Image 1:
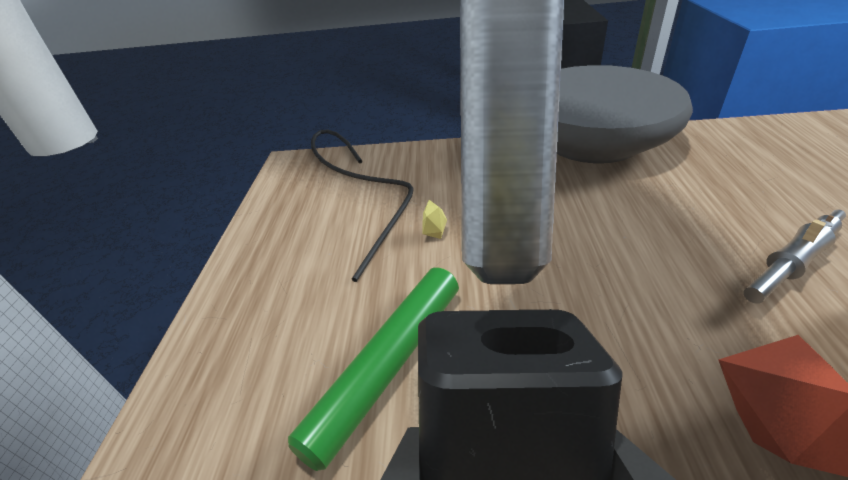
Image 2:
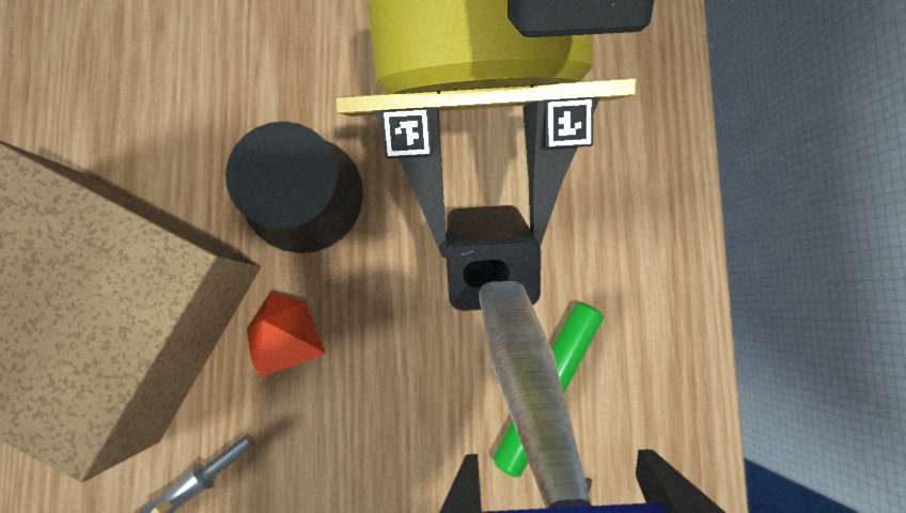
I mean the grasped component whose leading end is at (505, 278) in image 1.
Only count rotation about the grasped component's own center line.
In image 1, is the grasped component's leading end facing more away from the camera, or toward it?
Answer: Away
